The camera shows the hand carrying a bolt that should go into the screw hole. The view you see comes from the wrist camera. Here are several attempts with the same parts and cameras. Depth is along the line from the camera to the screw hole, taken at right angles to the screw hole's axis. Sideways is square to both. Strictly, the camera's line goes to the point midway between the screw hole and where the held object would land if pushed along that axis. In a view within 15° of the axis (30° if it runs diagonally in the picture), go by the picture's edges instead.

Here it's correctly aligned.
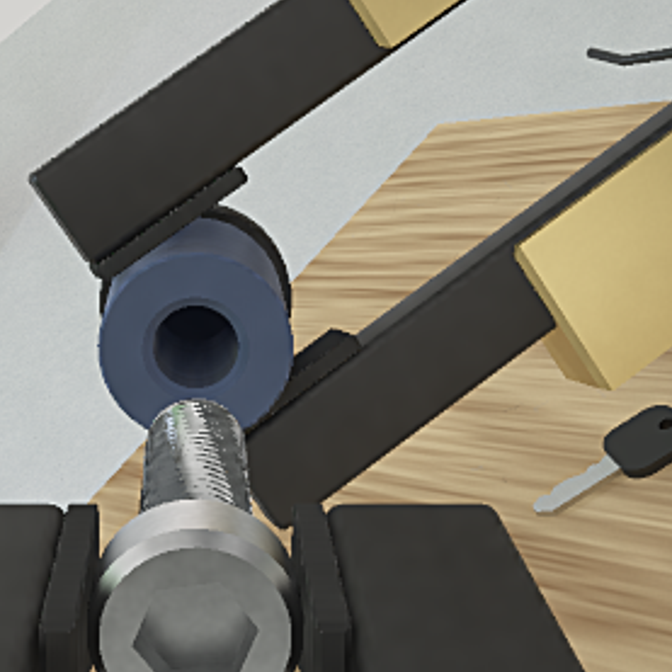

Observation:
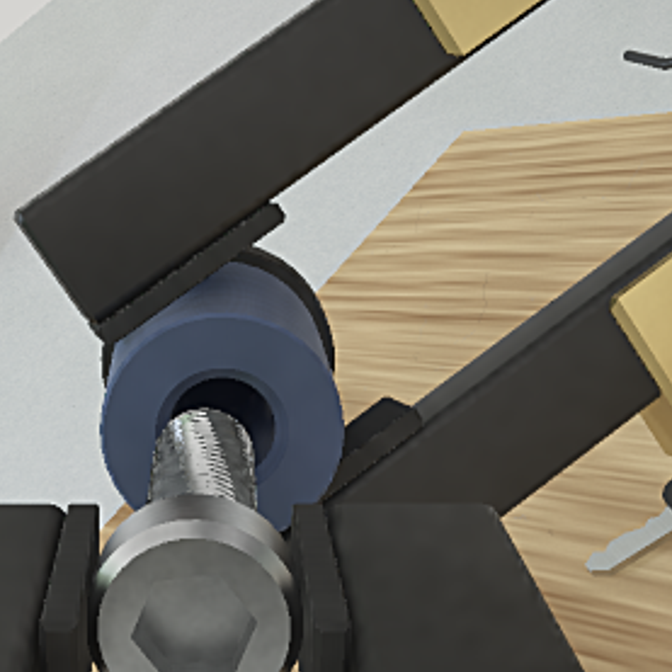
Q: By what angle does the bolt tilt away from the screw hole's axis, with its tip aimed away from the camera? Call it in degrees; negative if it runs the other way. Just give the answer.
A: 2.2

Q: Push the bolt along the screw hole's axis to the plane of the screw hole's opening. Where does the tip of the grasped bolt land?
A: (204, 453)

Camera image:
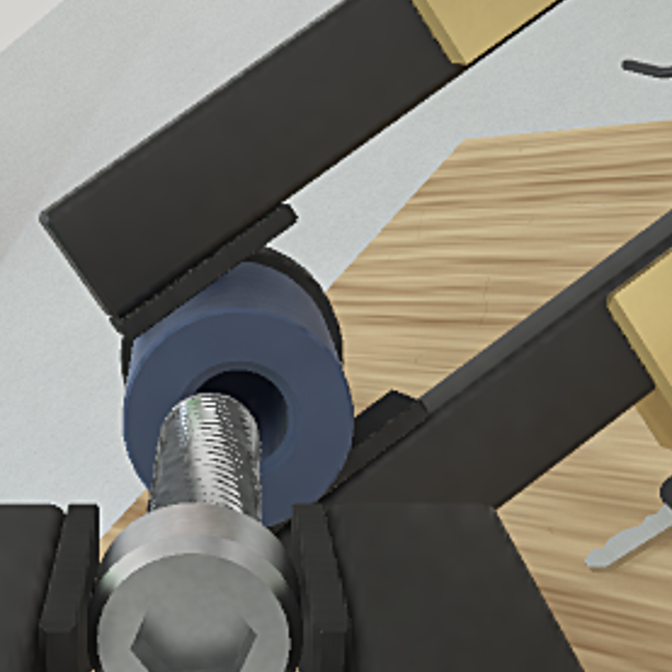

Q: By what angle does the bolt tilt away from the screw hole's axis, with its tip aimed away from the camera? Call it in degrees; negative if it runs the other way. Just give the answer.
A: -1.6

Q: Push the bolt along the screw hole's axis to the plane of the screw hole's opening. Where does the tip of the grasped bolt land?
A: (209, 414)

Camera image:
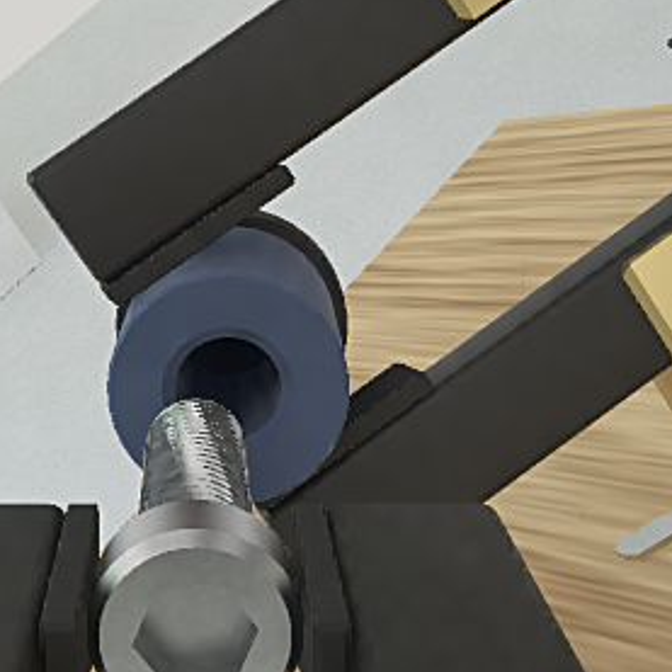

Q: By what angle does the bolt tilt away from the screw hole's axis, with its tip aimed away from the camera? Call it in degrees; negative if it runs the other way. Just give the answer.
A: 0.3

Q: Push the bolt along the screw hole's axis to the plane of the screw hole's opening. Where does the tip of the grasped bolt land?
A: (196, 437)

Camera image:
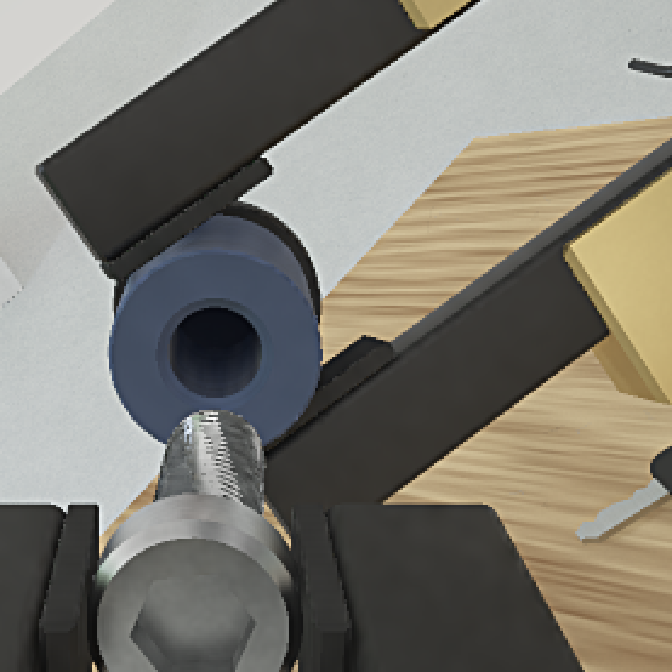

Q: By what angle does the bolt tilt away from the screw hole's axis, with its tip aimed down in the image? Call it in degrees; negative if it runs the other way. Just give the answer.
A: 1.2

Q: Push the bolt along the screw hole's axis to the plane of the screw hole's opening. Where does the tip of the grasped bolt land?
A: (217, 395)

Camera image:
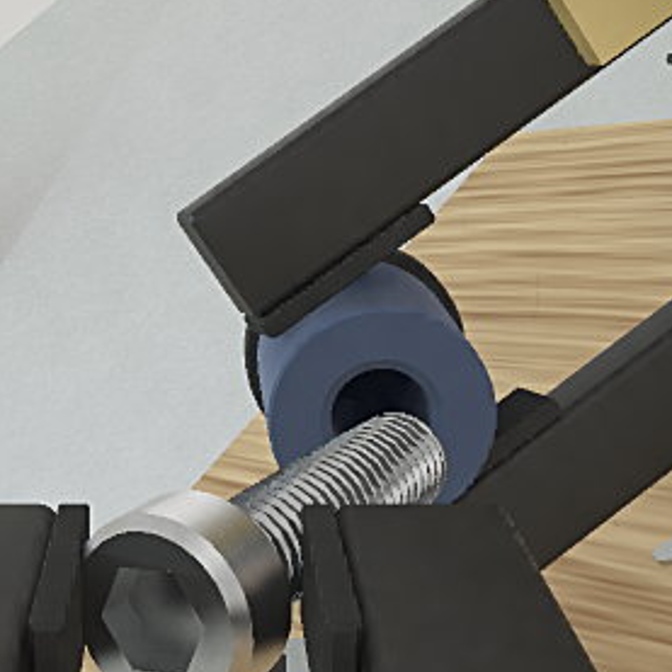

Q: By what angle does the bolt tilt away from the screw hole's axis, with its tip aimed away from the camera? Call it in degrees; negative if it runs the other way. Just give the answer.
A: 14.2

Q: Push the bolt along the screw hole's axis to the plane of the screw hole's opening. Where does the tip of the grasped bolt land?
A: (382, 417)
